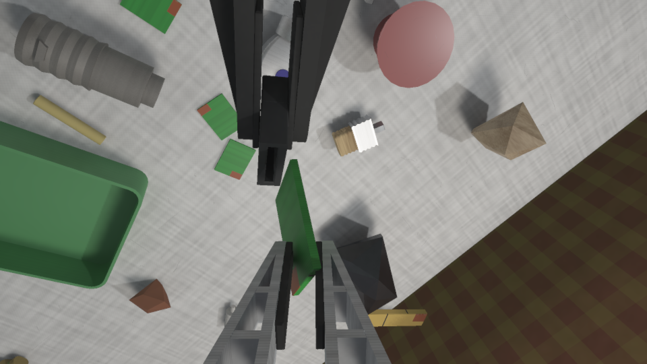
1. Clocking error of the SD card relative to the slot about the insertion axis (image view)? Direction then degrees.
CW 6.9 deg

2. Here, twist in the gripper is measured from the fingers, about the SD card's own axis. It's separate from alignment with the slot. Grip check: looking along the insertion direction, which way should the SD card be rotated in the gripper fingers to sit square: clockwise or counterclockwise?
Counterclockwise

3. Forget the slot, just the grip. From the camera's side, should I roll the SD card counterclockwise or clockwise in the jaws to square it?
counterclockwise

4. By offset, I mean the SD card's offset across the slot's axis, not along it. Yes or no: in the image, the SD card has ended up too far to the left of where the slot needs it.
No

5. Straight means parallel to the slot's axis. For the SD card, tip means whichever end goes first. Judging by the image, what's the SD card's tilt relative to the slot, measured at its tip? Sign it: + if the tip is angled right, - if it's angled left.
-10.4°

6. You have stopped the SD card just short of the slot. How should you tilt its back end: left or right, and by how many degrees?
Left, 10.4°

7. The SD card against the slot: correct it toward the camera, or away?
away

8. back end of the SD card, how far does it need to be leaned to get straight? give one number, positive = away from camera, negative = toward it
+6.1°

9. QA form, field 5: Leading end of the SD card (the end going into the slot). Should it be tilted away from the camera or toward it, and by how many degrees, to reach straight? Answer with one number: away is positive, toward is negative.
-6.1°
